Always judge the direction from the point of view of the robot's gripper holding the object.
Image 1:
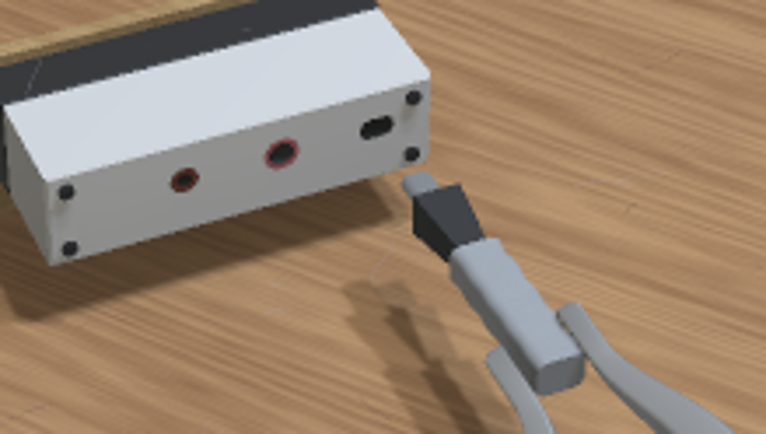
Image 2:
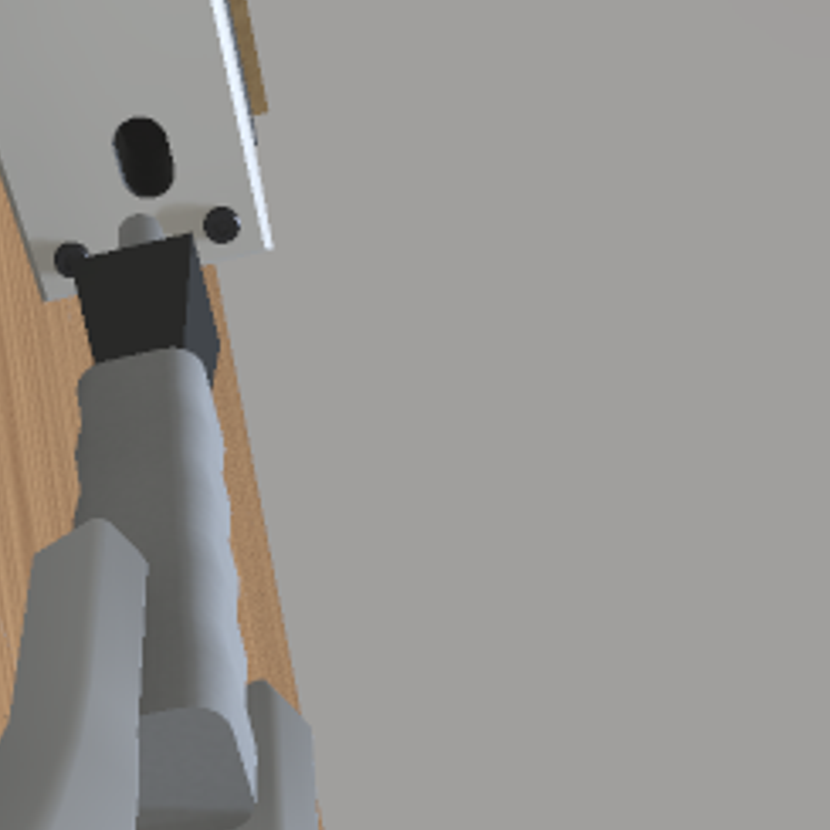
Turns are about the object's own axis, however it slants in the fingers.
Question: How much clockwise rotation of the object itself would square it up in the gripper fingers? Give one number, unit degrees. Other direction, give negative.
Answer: -24
